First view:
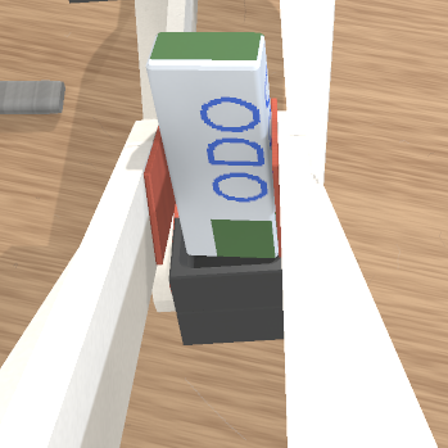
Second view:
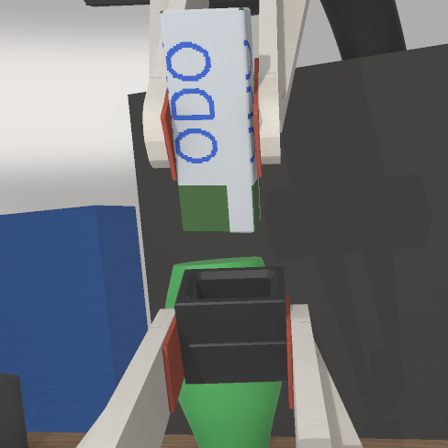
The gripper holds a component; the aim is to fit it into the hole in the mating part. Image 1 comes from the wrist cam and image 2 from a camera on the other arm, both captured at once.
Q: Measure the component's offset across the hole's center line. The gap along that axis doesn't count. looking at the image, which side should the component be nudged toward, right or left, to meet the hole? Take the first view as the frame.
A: left
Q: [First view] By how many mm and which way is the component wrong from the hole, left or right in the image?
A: 1 mm right
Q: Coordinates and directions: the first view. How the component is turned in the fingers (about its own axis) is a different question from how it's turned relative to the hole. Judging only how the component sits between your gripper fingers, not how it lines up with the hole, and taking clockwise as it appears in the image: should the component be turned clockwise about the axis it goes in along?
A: No
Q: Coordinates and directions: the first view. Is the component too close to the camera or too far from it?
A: Too close
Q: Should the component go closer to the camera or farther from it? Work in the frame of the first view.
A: Farther
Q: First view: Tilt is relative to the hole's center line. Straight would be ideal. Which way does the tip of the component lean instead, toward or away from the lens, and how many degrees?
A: Away from the lens, 3.7°
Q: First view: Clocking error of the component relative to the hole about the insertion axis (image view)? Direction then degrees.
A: CW 7.0 deg
